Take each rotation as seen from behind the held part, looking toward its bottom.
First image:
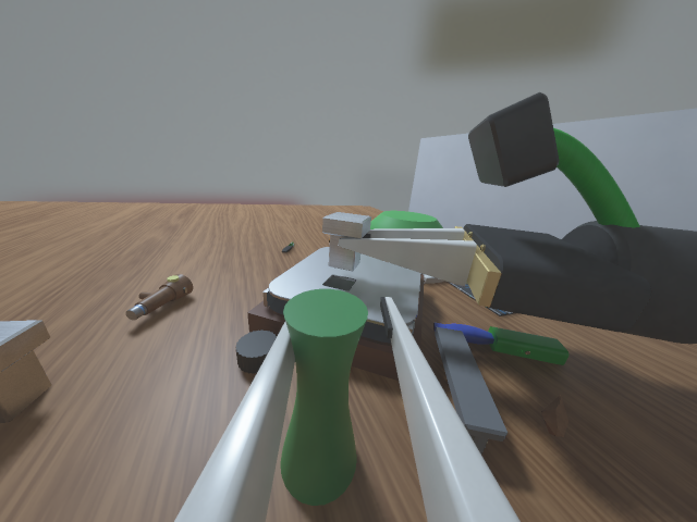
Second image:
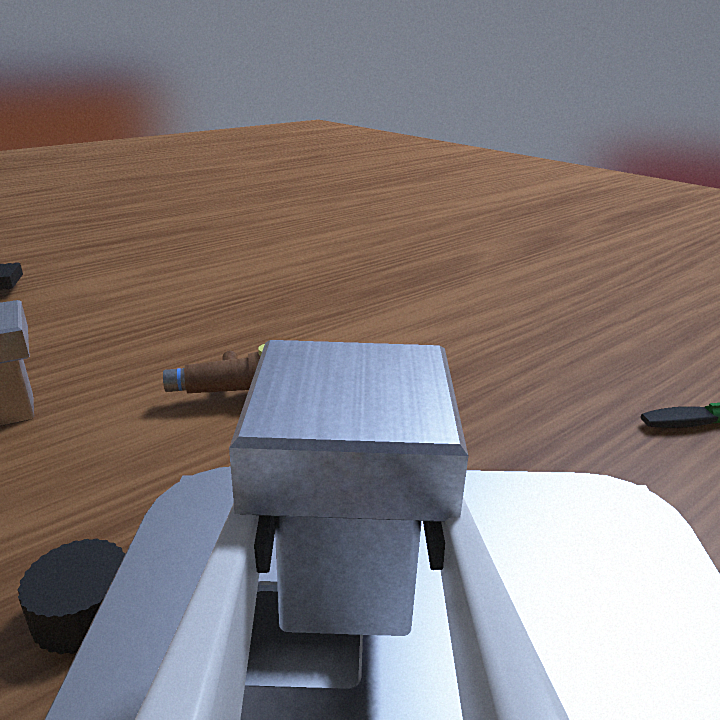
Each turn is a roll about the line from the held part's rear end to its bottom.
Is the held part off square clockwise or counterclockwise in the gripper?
Clockwise
